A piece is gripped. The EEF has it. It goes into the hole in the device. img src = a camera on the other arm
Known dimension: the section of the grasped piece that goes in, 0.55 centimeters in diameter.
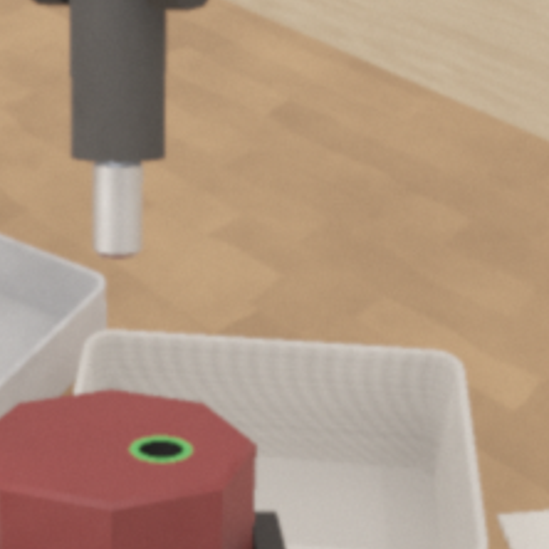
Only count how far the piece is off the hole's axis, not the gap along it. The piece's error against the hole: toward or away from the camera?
Toward
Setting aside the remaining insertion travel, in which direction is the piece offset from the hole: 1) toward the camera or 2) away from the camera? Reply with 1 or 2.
1
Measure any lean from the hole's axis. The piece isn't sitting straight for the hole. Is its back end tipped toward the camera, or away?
Away
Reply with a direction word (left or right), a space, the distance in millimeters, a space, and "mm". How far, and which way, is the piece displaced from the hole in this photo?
left 5.3 mm
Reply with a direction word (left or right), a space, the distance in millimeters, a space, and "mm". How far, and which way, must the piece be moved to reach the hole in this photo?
right 5.3 mm
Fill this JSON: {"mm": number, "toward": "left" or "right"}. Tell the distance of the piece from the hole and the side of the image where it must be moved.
{"mm": 5.3, "toward": "right"}
